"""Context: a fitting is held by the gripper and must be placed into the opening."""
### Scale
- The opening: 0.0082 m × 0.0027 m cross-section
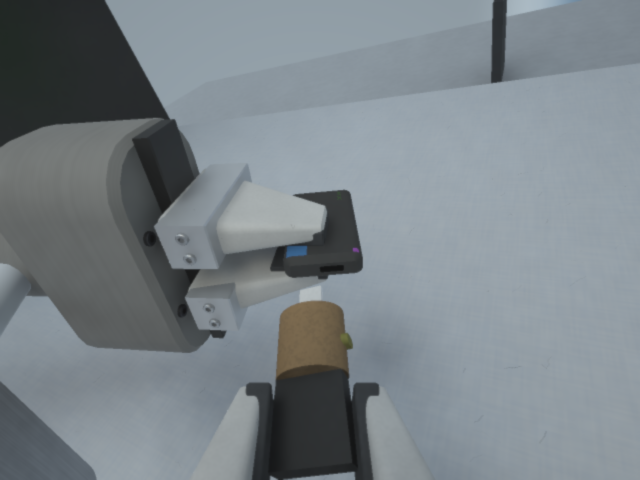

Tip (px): (311, 289)
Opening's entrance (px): (331, 268)
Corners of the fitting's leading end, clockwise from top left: (299, 290), (320, 285), (322, 288), (301, 293)
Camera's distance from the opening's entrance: 11.8 cm
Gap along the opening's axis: 8.9 mm
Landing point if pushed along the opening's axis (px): (311, 271)
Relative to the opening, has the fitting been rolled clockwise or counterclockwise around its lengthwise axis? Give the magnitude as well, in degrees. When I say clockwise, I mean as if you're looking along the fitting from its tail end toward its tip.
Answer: Counterclockwise, 15.0°
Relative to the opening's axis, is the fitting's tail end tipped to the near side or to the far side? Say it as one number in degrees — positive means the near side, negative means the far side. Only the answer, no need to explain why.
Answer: -8.4
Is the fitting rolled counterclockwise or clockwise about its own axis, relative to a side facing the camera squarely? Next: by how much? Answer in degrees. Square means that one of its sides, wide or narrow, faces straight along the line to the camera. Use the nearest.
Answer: Counterclockwise, 20.5°
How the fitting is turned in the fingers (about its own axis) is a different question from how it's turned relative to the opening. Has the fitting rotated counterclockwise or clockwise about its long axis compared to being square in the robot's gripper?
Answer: Counterclockwise
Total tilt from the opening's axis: 8.4°
